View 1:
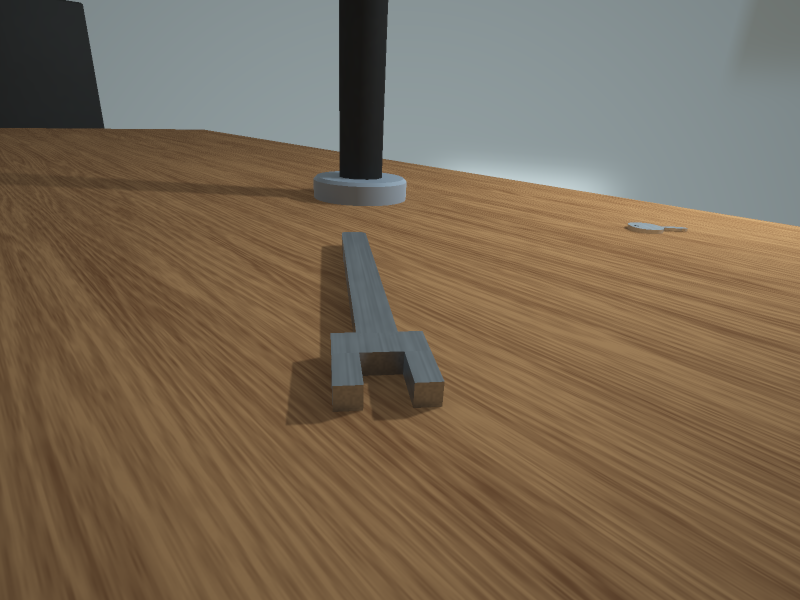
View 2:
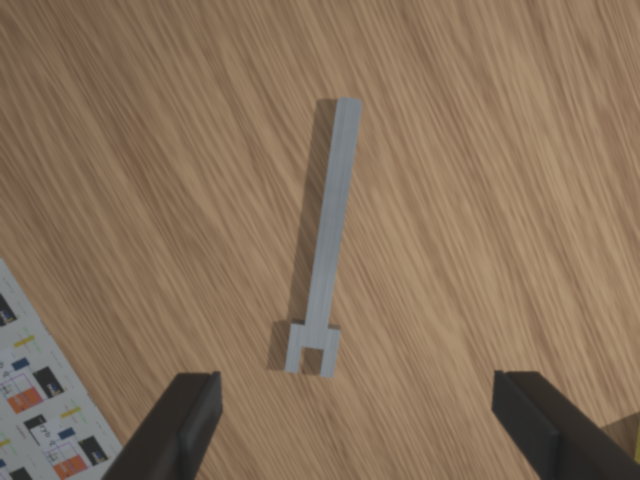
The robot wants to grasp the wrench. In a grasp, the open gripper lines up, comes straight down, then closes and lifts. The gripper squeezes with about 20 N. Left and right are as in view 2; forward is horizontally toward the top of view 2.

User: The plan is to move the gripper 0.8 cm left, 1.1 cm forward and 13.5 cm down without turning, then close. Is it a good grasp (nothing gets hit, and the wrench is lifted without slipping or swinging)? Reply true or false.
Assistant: true
